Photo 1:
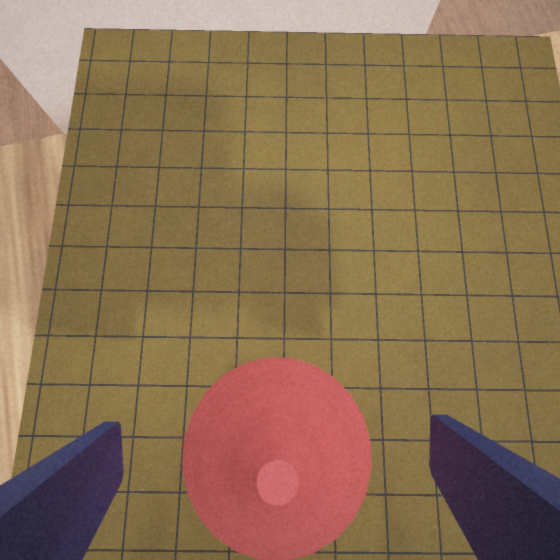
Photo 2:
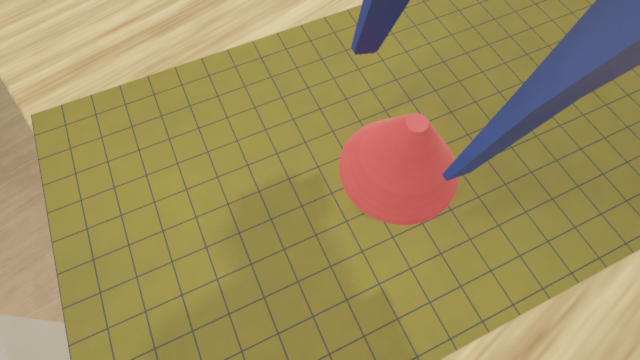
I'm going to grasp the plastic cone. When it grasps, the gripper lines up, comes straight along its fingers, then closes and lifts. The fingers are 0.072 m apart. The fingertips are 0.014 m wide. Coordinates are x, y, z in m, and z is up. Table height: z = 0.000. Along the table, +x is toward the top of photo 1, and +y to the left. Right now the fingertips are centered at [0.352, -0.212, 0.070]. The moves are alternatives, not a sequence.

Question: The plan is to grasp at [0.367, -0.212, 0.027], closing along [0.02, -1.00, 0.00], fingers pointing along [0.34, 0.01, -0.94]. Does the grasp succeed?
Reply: No.

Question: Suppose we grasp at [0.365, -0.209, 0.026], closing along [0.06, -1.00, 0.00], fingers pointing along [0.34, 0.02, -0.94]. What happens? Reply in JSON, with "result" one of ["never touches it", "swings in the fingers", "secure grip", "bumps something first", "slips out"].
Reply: {"result": "slips out"}

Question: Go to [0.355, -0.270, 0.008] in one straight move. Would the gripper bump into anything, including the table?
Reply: Yes
